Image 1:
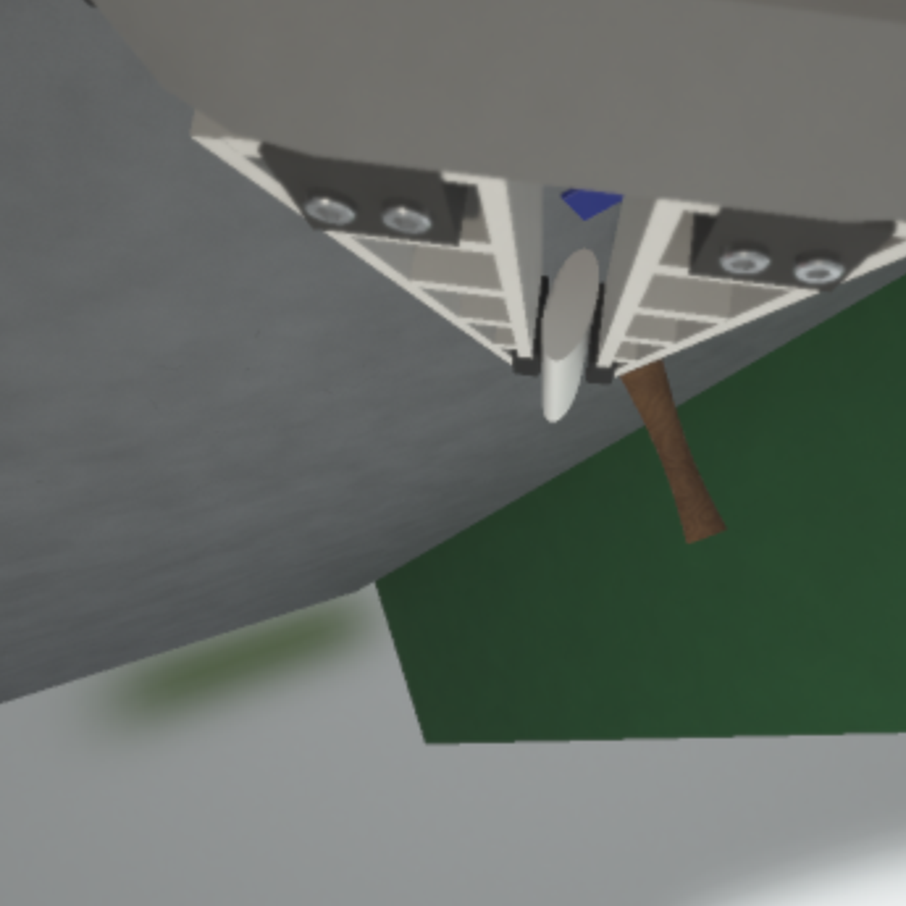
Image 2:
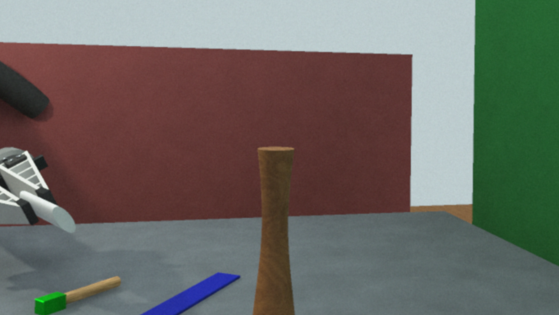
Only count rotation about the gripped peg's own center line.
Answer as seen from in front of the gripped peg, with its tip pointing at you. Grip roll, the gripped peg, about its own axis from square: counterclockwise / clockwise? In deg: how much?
10° counterclockwise

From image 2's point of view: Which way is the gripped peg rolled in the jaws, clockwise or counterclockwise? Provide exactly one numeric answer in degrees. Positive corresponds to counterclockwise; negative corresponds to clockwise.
10

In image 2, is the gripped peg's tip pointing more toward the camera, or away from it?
toward

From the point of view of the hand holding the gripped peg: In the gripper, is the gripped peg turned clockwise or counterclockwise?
clockwise
